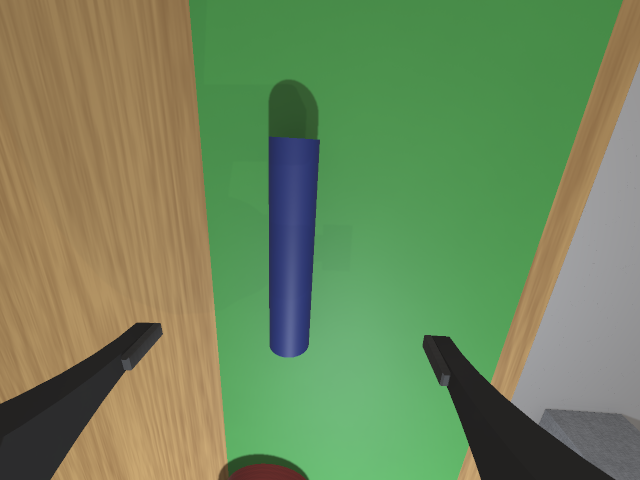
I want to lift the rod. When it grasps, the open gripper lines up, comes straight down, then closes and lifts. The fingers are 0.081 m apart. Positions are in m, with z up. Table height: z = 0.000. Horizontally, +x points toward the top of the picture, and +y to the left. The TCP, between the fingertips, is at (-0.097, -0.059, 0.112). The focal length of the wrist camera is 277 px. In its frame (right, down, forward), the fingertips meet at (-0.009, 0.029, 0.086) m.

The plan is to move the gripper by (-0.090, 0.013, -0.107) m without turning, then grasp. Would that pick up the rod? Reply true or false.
false

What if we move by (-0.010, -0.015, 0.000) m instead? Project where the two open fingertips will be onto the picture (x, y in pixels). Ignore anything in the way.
(215, 354) and (468, 366)

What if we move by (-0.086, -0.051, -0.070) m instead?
(326, 371) and (452, 378)
